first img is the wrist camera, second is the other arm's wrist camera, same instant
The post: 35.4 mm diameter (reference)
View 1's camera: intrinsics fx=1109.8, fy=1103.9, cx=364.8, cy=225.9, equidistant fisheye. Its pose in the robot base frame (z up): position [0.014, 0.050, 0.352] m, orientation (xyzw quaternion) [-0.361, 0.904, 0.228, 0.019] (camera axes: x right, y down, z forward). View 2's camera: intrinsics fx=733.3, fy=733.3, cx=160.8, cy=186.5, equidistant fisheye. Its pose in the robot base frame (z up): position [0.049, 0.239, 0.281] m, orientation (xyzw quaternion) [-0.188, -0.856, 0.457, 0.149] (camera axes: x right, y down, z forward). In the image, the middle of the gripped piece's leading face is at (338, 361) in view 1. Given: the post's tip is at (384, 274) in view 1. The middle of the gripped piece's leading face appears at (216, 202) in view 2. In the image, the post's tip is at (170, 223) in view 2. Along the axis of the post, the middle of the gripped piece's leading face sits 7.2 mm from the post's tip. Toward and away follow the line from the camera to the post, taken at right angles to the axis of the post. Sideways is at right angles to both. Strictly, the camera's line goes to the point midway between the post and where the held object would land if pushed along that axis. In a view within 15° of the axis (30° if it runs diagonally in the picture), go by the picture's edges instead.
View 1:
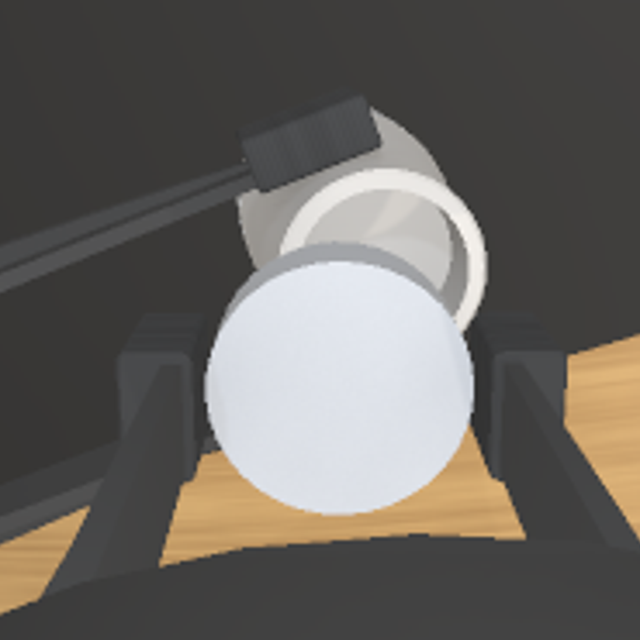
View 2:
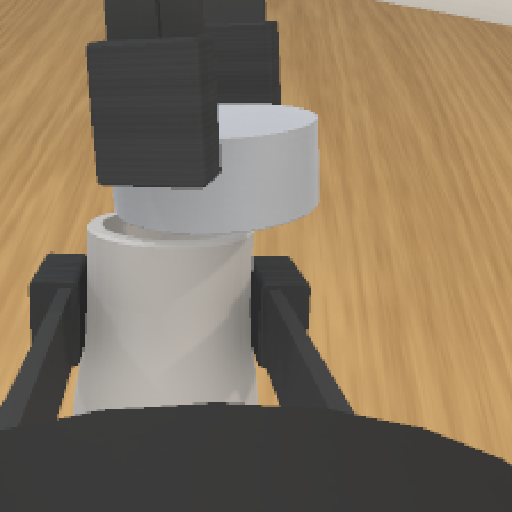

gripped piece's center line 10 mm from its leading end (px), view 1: (339, 380)
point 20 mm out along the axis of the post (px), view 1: (406, 308)
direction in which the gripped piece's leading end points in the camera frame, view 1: [-0.04, -0.17, 0.99]
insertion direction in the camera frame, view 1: [-0.15, -0.21, 0.97]
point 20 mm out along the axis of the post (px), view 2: (172, 129)
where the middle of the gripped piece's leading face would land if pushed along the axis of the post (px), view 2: (215, 238)
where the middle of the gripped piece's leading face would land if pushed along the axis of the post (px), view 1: (332, 347)
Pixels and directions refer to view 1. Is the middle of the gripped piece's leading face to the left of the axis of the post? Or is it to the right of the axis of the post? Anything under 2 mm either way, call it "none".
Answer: left
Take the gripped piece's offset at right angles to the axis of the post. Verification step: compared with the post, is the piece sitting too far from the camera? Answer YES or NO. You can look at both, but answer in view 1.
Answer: YES
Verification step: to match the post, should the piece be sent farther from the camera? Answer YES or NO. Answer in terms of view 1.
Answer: NO
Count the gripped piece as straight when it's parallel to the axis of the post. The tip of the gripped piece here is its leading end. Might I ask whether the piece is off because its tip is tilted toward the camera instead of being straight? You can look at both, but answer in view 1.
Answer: No
